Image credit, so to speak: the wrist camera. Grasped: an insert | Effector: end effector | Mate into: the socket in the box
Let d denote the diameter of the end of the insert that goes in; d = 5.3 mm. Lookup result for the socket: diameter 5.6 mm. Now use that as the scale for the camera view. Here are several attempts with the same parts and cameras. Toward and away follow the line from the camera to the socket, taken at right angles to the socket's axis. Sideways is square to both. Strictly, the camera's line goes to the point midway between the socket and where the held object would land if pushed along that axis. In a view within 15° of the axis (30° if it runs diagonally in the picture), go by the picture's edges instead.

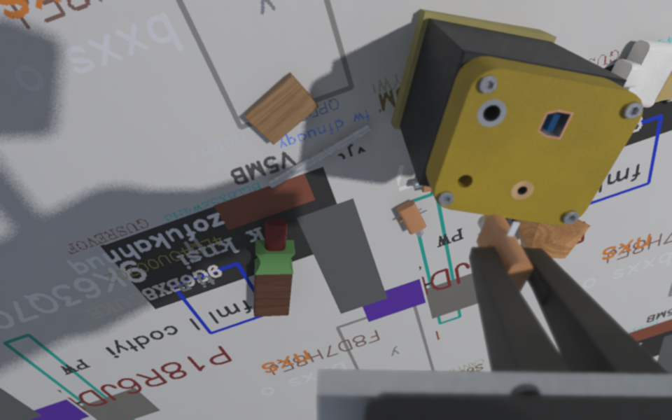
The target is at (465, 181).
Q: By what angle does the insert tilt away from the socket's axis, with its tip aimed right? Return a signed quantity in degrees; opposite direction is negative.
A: 0.0
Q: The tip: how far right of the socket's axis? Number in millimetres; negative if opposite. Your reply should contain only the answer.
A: 0.0
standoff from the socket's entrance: 26.3 mm

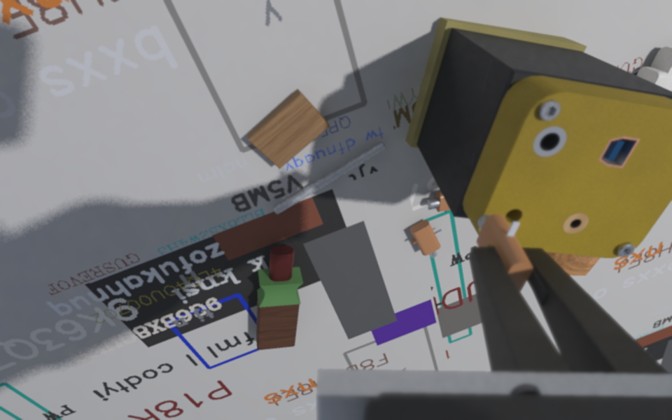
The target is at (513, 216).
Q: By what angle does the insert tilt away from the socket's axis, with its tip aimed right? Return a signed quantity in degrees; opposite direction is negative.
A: 2.5
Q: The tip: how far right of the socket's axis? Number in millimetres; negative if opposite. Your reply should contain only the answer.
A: -8.3
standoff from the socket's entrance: 3.1 mm
